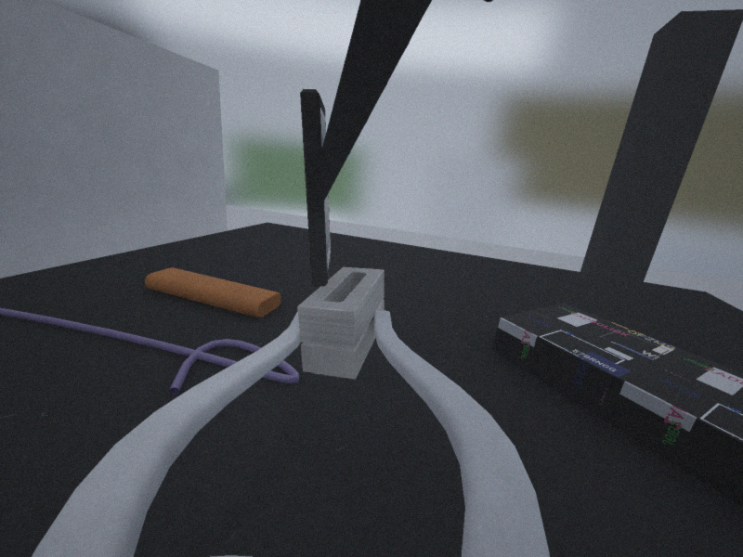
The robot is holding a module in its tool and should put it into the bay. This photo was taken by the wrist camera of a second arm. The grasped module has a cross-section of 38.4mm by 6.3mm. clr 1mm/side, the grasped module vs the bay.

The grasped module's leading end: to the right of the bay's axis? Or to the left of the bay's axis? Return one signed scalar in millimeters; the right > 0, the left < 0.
-11.0

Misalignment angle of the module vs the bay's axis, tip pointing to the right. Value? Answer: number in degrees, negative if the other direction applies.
0

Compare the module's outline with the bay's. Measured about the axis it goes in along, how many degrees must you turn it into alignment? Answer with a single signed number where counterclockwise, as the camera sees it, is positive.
-18 degrees

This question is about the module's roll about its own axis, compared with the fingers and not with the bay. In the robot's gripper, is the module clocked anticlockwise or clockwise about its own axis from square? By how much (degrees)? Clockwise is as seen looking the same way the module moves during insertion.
0 degrees
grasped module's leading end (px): [322, 271]
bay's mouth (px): [347, 284]
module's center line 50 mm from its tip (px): [316, 153]
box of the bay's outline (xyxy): [322, 271, 367, 302]
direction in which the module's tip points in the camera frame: [-0.01, 0.94, 0.35]
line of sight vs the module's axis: 71 degrees
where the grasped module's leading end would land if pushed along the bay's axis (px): [323, 284]
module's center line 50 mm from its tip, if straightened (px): [316, 153]
